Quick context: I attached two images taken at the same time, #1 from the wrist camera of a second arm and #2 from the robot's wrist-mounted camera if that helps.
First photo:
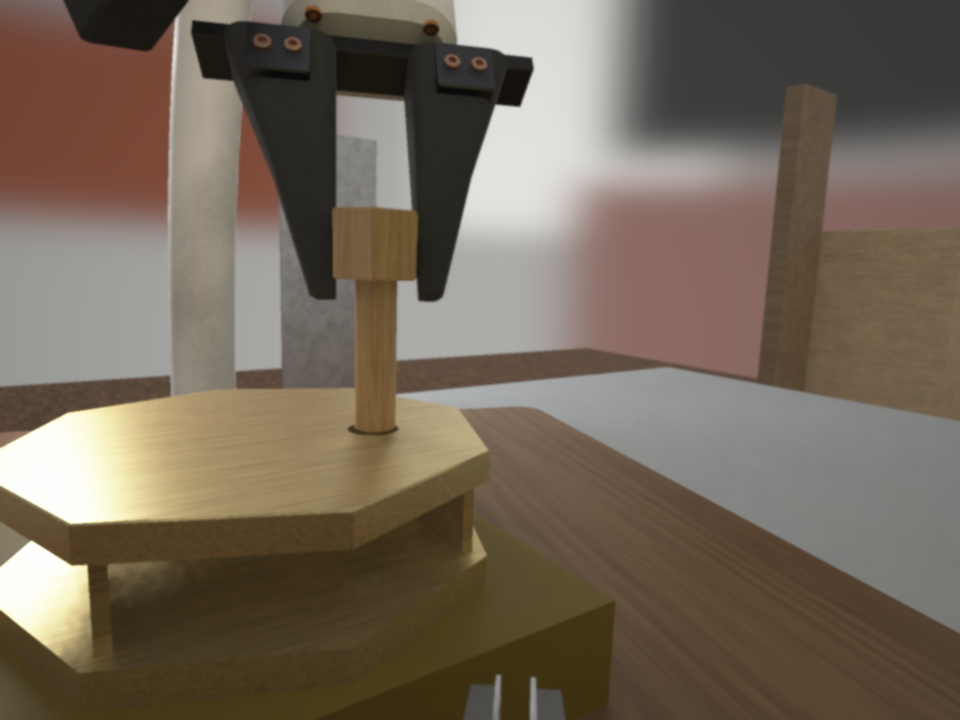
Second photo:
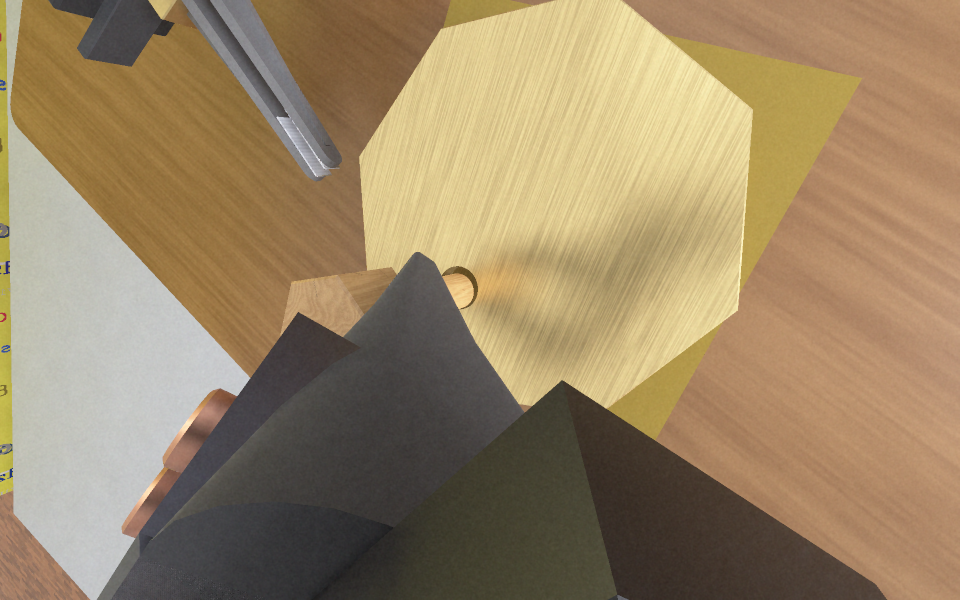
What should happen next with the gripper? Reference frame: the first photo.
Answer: It's lined up and straight, so guide it straight in.
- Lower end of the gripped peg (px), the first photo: [375, 426]
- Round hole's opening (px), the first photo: [373, 428]
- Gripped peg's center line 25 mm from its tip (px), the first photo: [375, 336]
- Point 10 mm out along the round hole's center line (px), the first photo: [373, 392]
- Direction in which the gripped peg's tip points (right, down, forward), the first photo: [-0.03, 0.99, 0.15]
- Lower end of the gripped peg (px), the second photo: [457, 290]
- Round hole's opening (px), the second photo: [458, 287]
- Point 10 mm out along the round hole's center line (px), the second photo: [442, 292]
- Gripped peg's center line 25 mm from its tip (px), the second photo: [415, 303]
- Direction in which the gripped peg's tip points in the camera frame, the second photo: [0.41, -0.16, 0.90]
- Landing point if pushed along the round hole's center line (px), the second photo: [458, 290]
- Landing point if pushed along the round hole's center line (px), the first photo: [375, 427]
